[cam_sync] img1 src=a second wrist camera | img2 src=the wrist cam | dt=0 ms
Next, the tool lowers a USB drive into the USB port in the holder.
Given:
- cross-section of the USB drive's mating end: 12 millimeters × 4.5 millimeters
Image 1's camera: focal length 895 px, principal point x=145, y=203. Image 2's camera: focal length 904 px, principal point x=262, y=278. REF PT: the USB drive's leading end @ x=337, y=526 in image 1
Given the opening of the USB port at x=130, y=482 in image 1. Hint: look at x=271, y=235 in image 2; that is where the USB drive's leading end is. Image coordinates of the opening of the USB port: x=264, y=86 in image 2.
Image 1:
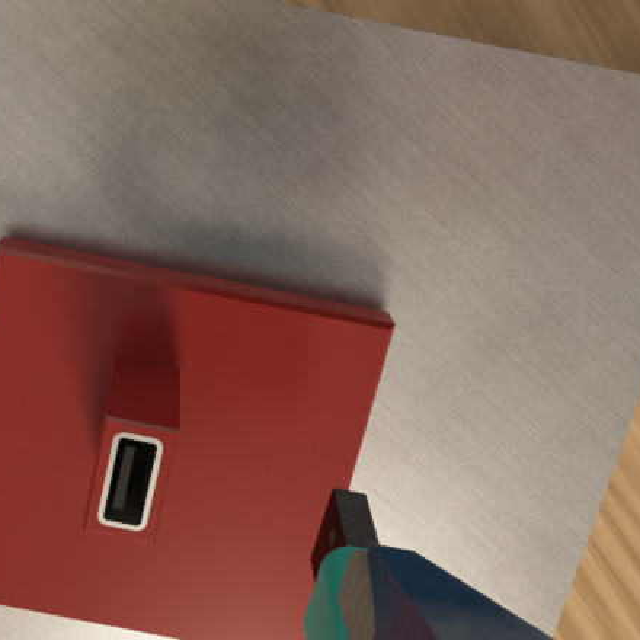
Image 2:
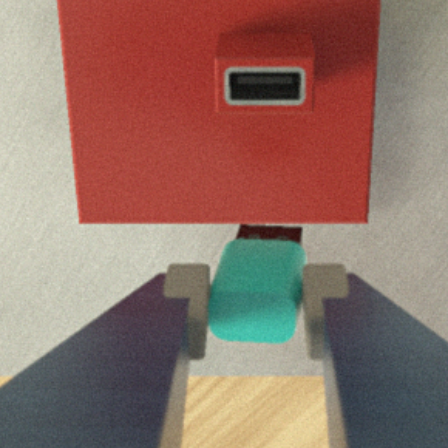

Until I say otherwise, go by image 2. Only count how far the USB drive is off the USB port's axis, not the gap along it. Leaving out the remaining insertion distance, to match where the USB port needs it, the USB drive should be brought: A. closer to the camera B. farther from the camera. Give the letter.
A

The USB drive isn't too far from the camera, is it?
Yes, it is.

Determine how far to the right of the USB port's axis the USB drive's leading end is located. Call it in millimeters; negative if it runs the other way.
0.7

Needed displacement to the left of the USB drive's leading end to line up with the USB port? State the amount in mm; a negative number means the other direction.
0.7

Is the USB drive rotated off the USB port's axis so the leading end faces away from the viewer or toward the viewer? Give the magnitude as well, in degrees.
0°

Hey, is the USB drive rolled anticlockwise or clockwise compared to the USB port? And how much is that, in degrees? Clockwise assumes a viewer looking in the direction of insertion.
0°

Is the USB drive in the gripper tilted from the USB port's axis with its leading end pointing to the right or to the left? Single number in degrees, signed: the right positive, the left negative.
6

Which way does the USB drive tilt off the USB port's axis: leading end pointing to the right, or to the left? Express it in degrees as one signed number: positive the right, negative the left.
6
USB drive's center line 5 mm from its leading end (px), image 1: x=343, y=553
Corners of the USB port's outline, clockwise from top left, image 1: x=119, y=436, x=158, y=444, x=140, y=526, x=102, y=519
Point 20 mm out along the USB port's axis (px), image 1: x=120, y=578
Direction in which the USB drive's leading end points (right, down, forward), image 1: [0.06, -0.35, 0.94]
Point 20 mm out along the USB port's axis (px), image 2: x=265, y=119
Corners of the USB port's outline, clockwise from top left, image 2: x=228, y=71, x=301, y=71, x=300, y=100, x=229, y=100
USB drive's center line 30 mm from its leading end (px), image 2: x=252, y=313
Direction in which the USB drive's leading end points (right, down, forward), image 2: [0.11, -0.45, 0.88]
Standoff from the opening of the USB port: 2.9 mm
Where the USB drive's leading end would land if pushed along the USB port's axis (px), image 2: x=271, y=229
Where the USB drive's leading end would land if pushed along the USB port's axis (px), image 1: x=334, y=513

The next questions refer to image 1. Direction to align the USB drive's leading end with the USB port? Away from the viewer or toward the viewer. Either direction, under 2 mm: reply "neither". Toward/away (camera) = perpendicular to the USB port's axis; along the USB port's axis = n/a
Toward

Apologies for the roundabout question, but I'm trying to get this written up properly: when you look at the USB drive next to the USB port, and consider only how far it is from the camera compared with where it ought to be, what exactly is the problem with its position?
It's too far from the camera

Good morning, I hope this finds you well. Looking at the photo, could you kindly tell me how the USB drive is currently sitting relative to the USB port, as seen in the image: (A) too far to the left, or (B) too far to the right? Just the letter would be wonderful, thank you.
B

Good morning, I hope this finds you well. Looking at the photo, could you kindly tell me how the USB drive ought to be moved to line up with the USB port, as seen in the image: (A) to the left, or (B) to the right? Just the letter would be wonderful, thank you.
A
